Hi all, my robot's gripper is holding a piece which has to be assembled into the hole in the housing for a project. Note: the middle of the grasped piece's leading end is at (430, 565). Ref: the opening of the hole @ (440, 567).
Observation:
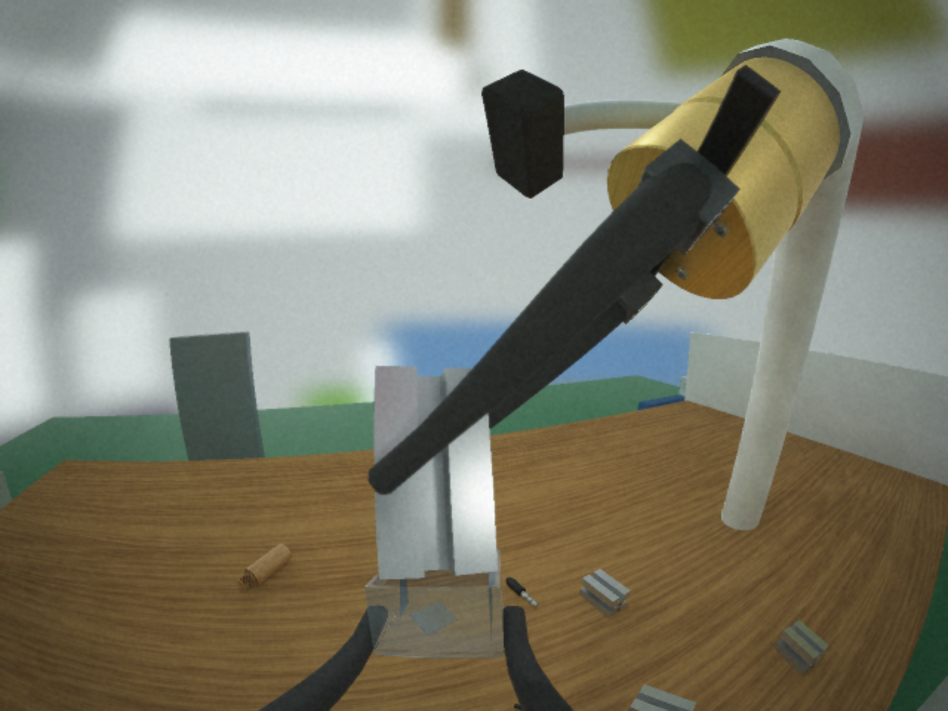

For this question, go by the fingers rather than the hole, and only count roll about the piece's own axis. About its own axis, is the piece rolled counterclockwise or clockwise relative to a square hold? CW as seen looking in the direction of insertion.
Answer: counterclockwise
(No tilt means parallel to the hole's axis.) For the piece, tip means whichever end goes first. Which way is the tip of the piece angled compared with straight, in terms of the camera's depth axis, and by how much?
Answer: Toward the camera, 7.0°
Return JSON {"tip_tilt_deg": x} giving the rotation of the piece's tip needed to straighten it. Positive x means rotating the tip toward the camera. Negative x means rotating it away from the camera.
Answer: {"tip_tilt_deg": -7.0}
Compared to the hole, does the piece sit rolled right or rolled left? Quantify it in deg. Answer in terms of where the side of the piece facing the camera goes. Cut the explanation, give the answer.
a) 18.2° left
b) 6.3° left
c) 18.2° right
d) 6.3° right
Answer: c
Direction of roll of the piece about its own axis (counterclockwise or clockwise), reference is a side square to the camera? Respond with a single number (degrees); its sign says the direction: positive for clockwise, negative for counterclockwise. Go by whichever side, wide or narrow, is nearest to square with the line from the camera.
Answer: -7.9
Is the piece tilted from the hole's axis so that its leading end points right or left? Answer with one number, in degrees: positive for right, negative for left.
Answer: -1.2
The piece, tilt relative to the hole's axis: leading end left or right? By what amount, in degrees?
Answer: left, 1.2°
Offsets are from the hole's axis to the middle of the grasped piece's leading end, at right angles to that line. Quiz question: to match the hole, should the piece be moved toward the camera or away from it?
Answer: Away from it
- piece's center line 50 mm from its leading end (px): (424, 397)
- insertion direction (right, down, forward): [0.06, 0.98, -0.21]
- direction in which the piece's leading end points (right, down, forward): [0.05, 0.94, -0.33]
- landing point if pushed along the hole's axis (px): (432, 579)
